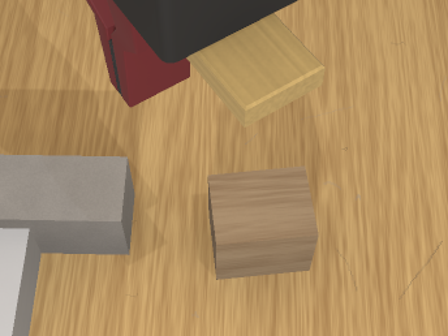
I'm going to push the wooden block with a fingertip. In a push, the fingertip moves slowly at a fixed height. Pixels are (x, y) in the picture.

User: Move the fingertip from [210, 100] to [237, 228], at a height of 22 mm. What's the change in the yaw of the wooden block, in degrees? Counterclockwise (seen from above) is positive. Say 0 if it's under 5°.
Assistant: 41
